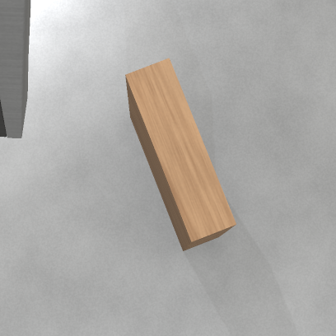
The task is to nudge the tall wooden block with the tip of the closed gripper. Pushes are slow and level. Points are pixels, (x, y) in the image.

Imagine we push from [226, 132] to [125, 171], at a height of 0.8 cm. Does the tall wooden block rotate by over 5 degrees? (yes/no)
yes
